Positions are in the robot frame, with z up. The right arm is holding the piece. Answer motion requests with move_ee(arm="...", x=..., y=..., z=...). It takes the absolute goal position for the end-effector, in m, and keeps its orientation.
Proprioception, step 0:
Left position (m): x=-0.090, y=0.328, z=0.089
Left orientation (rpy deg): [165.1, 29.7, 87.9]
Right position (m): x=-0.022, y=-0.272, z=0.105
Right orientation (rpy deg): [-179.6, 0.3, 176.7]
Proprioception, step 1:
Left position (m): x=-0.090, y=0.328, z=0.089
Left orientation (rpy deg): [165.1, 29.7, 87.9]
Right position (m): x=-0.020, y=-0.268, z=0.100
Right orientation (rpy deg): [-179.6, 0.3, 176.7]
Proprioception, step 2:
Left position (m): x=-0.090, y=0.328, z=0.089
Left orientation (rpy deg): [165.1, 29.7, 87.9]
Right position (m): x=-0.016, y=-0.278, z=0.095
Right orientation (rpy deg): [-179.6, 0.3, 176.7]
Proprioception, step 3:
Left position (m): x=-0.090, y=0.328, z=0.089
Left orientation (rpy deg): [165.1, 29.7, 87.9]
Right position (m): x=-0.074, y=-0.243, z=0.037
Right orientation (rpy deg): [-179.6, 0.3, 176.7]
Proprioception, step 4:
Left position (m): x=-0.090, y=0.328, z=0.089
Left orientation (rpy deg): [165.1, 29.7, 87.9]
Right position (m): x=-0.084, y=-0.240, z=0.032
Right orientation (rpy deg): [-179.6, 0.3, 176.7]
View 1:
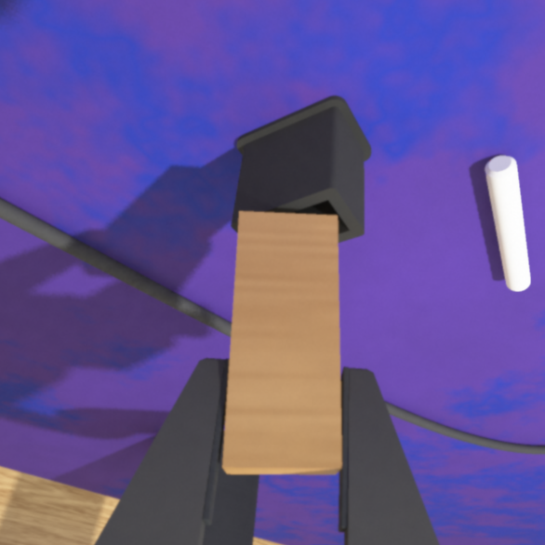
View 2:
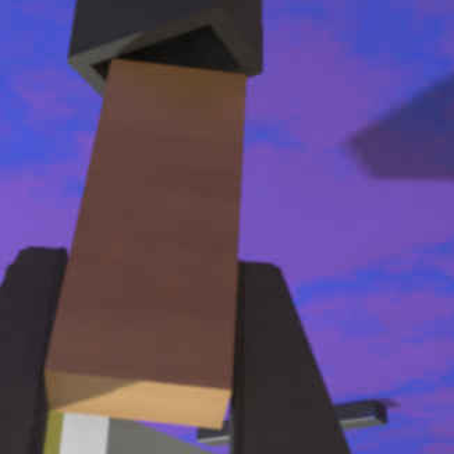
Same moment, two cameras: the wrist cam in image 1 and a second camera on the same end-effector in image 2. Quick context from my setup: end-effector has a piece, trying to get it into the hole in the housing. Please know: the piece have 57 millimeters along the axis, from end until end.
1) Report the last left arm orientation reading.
[165.1, 29.7, 87.9]
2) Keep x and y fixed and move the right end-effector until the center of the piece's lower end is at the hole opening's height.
move_ee(arm="right", x=-0.084, y=-0.240, z=0.029)
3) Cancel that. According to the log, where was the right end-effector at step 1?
x=-0.020, y=-0.268, z=0.100
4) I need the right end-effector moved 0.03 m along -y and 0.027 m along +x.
move_ee(arm="right", x=-0.057, y=-0.270, z=0.032)
